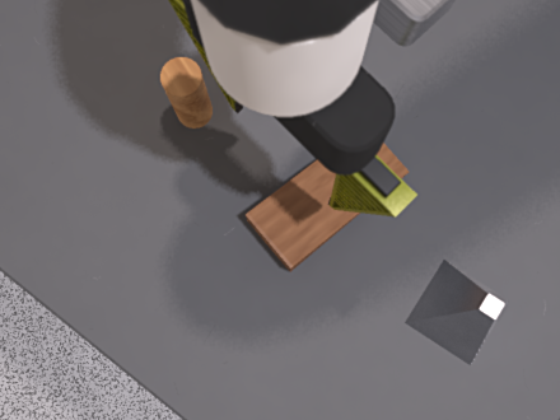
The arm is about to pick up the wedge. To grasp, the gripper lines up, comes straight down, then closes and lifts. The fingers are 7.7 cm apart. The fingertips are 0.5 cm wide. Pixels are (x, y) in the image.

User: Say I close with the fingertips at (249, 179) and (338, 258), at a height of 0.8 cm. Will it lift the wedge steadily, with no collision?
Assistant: Yes
